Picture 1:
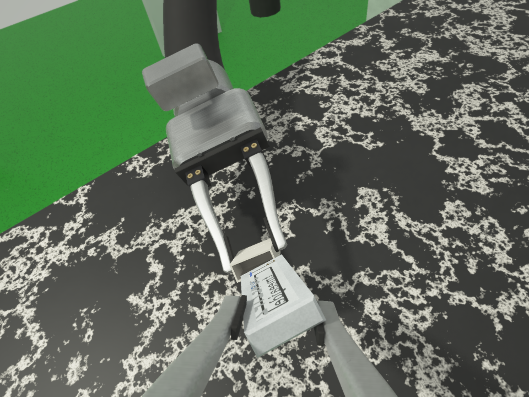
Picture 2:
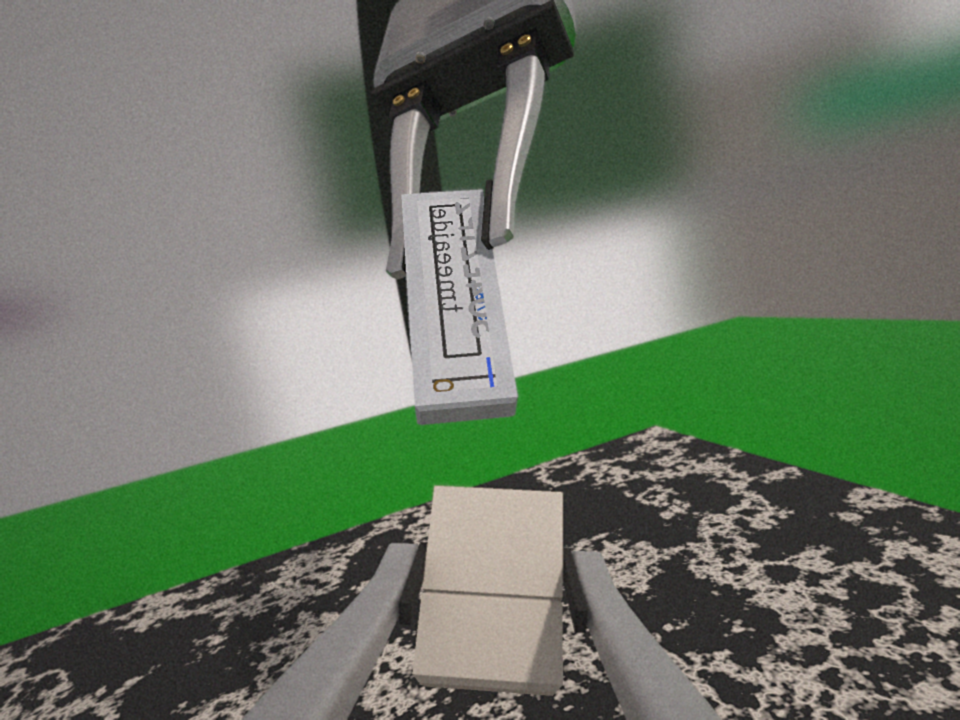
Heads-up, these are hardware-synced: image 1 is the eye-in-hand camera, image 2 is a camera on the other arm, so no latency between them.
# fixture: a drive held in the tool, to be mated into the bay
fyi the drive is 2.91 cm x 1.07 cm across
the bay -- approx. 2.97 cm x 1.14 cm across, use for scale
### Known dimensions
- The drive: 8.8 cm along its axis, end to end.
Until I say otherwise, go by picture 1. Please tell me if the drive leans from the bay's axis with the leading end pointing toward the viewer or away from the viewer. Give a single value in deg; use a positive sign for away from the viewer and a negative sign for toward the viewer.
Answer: 7
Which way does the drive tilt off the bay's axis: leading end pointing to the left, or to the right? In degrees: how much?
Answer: 8 degrees left
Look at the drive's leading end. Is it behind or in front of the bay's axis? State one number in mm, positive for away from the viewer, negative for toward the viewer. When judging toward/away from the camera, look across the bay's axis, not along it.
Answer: -6.1
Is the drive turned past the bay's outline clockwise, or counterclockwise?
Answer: counterclockwise
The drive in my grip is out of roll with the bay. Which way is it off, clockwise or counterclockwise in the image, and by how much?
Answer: Counterclockwise, by 4°.
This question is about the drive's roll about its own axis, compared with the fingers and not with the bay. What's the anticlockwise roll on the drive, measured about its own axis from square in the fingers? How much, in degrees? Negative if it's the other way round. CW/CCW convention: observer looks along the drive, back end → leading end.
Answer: 29
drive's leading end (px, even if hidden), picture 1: (264, 272)
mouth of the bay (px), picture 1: (253, 265)
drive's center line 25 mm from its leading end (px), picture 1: (268, 282)
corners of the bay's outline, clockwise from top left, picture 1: (231, 266), (269, 250), (276, 265), (237, 280)
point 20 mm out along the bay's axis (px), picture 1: (250, 274)
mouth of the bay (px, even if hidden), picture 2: (498, 498)
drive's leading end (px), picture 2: (467, 414)
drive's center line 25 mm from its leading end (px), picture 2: (458, 342)
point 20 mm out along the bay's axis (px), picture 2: (502, 429)
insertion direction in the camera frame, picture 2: [-0.07, 0.85, -0.53]
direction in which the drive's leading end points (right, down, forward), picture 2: [0.12, 0.84, -0.54]
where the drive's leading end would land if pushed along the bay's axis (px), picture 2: (459, 497)
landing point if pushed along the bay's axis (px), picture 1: (267, 261)
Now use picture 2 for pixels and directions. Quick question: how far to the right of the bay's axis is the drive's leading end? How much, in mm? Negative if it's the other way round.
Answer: -10.3
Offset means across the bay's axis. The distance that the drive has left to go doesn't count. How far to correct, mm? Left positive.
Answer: -10.3 mm
